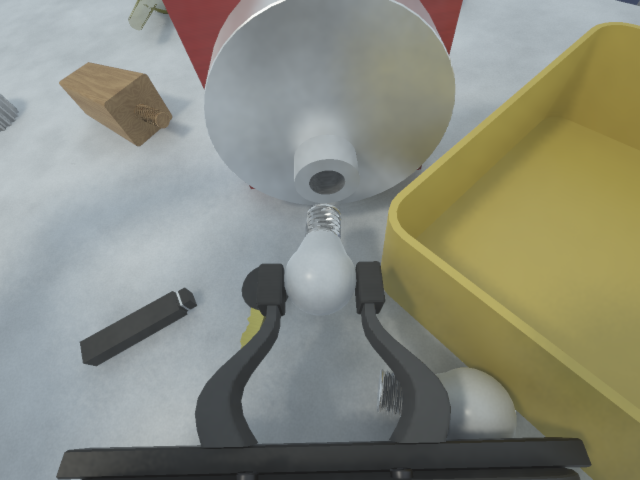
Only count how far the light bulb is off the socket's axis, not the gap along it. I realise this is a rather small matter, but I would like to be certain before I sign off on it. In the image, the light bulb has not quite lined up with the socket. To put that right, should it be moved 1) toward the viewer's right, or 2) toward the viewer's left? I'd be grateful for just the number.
1
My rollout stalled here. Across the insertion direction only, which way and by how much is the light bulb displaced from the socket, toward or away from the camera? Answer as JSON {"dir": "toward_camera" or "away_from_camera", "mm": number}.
{"dir": "away_from_camera", "mm": 4.6}
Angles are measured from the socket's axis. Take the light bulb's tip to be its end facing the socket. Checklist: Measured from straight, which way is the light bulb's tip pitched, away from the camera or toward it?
The tip is pitched 7° away from the camera.
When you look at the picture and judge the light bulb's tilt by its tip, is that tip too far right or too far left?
The tip is too far right.
